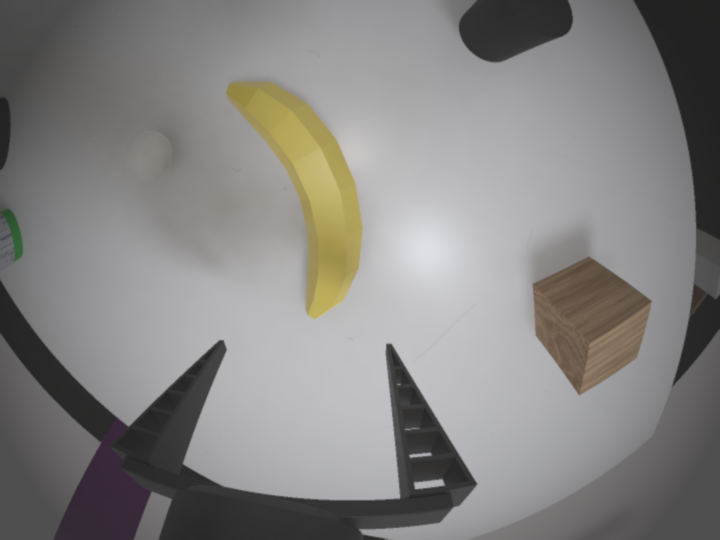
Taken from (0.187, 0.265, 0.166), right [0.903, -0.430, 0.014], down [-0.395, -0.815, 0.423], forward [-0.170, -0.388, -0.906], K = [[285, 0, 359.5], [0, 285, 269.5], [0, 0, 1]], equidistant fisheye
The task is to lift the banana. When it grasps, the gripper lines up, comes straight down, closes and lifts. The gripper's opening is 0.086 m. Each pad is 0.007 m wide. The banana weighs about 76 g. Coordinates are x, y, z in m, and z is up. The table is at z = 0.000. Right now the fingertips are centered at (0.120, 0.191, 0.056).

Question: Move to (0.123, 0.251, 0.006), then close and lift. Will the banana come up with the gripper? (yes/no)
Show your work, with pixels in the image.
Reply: Open fingertips: (207, 221) and (341, 214)
Their height above the table: 0.006 m
Way in: a finger hits the banana at (343, 218).
Answer: no
